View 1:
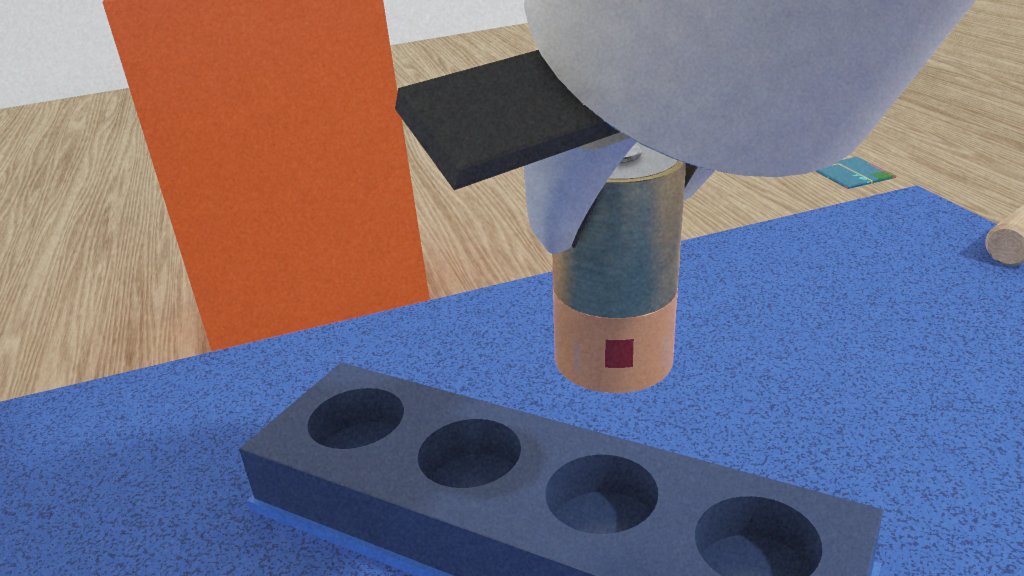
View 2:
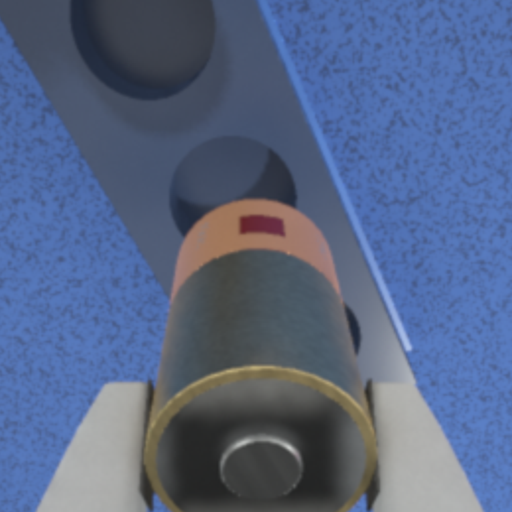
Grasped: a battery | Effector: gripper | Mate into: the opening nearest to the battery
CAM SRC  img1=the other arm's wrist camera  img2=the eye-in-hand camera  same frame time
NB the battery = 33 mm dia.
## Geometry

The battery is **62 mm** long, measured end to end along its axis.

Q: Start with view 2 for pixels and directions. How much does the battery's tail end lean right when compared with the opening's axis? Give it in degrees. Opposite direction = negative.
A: 1

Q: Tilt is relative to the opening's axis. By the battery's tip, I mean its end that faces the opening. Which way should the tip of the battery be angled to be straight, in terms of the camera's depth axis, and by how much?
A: Away from the camera, 2°

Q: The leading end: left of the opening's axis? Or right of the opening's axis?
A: right

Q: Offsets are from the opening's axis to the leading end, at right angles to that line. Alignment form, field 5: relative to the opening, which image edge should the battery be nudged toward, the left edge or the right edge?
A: Left edge
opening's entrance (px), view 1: (601, 492)
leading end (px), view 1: (613, 357)
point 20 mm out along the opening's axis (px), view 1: (599, 440)
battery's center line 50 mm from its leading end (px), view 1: (616, 195)
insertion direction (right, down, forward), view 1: [0.09, 0.87, 0.49]
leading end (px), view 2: (254, 273)
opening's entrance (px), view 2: (233, 201)
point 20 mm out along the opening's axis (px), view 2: (230, 227)
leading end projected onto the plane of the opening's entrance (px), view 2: (255, 203)
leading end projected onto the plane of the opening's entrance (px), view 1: (617, 483)

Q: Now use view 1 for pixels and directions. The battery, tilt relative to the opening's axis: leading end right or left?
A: left

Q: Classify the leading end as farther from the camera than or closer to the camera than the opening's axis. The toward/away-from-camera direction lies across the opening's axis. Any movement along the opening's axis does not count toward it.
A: farther

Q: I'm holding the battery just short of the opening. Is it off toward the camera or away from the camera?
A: It's off away from the camera.

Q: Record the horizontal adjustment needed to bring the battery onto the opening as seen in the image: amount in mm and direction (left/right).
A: 5.0 mm left

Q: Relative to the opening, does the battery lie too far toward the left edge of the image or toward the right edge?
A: It lies too far toward the right edge.
